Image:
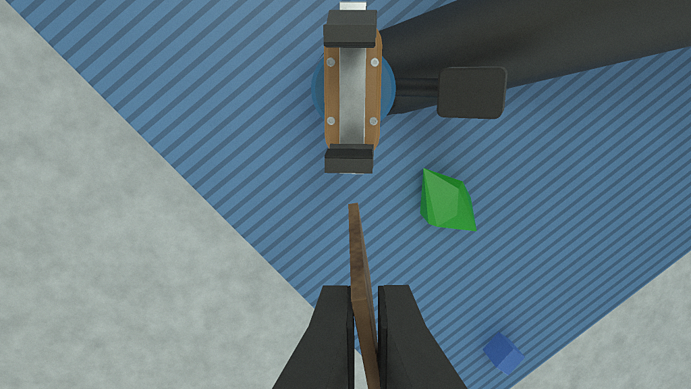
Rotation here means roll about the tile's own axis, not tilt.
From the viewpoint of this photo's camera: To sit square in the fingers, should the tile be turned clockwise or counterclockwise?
clockwise
